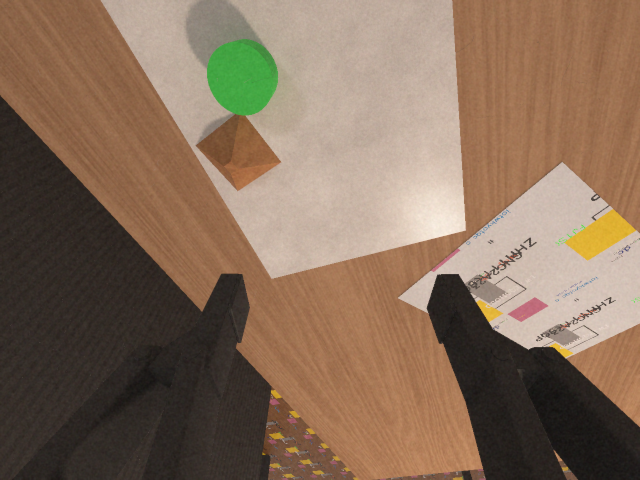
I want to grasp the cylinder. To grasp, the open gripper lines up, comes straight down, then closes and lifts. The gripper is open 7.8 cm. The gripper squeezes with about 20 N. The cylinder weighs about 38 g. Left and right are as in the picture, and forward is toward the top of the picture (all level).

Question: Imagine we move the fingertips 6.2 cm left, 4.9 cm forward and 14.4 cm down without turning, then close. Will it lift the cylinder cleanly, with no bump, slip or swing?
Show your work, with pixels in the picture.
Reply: Open fingertips: (191, 93) and (300, 92)
Their height above the table: 1.8 cm
Way in: clear.
The fingers overlap it by 1.1 cm from their tips.
Width at the pads: 4.2 cm
Once gripped, the pads press on it head-on.
Weight: about 38 g
Center of mass: (244, 77), 0.9 cm horizontally from the middle of where it's gripped
The pads can hold that.
Answer: Yes

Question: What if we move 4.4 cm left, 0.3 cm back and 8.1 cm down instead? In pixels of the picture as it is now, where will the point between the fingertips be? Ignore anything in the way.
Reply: (265, 201)

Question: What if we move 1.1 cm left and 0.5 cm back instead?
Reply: (312, 298)

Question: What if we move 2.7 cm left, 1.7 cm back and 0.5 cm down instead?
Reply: (280, 307)

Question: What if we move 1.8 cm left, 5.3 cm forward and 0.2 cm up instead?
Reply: (287, 177)

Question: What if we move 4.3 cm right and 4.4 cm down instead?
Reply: (414, 231)

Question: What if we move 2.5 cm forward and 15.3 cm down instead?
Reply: (331, 124)

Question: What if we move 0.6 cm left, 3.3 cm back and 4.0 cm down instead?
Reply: (324, 279)
